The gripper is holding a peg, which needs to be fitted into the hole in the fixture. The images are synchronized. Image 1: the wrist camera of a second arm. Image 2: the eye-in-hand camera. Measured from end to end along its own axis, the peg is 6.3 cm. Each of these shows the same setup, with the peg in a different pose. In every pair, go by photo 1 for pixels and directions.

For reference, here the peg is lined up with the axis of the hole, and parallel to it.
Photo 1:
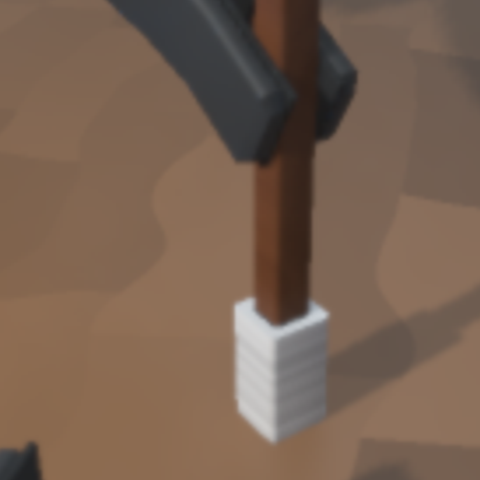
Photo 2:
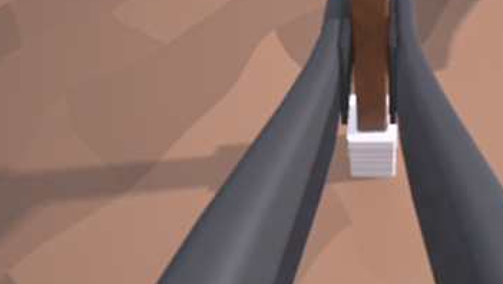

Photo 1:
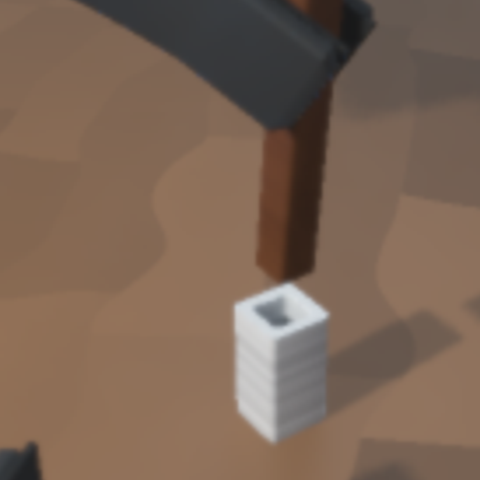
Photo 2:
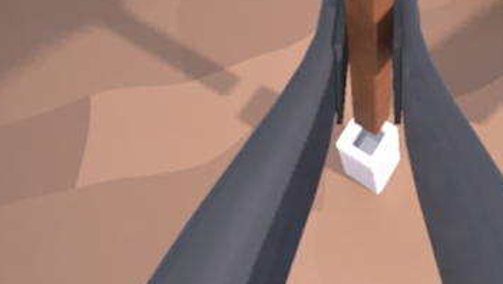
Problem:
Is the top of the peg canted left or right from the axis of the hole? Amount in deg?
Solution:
3° right
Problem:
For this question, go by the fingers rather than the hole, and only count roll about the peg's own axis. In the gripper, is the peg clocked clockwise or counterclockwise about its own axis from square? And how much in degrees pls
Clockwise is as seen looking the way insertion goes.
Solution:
30° clockwise
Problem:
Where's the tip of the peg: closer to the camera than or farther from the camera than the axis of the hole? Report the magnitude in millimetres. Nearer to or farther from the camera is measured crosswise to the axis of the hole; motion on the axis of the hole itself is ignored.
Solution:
2.2 mm closer
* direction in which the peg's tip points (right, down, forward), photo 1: [-0.13, 0.77, 0.63]

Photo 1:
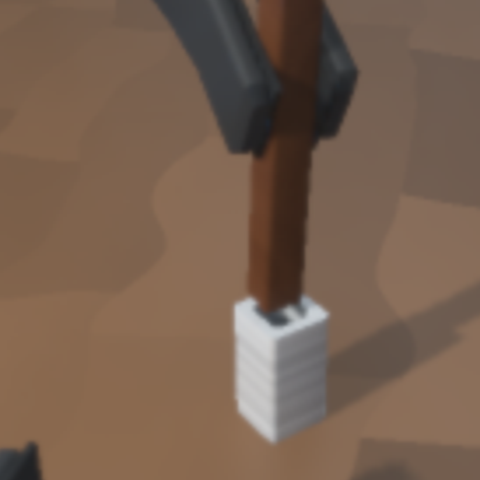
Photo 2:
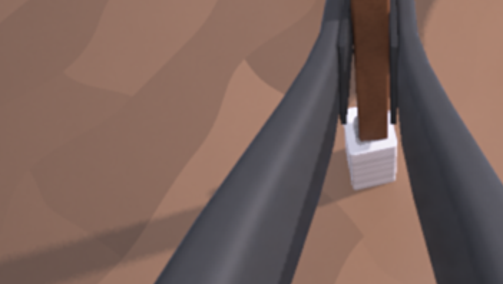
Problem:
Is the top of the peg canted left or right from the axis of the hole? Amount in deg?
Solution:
2° right
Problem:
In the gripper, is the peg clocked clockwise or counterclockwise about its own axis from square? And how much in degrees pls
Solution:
5° counterclockwise
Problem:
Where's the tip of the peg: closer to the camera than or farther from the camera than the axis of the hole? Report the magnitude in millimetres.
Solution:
0.5 mm farther
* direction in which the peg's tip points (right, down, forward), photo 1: [-0.11, 0.77, 0.62]

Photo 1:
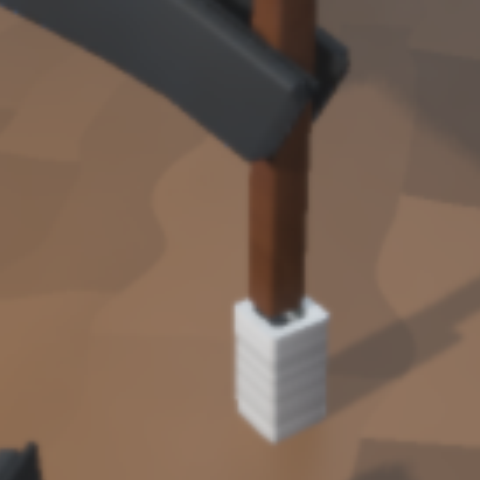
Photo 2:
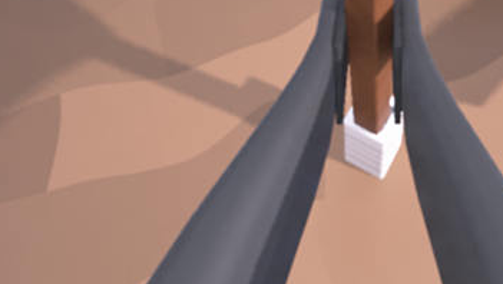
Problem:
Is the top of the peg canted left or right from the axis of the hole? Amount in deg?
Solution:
1° right
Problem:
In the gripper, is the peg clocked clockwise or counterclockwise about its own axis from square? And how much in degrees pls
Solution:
29° clockwise
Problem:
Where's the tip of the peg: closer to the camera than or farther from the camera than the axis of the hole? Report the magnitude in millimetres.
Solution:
1.3 mm farther
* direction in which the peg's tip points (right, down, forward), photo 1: [-0.09, 0.83, 0.55]

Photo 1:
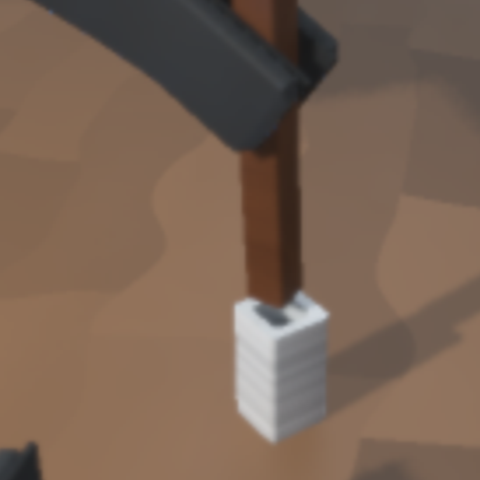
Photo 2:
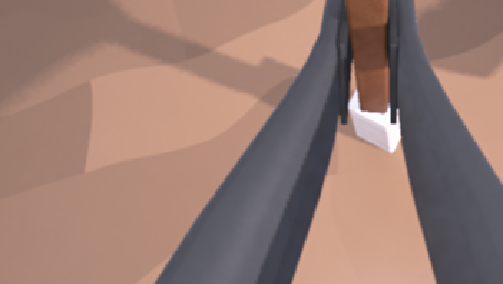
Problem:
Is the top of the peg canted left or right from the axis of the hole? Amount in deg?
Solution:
2° left
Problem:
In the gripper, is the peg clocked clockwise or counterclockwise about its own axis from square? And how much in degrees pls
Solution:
3° clockwise
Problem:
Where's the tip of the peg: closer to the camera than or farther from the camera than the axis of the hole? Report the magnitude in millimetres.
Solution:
1.3 mm farther
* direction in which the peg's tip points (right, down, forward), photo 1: [-0.04, 0.80, 0.60]
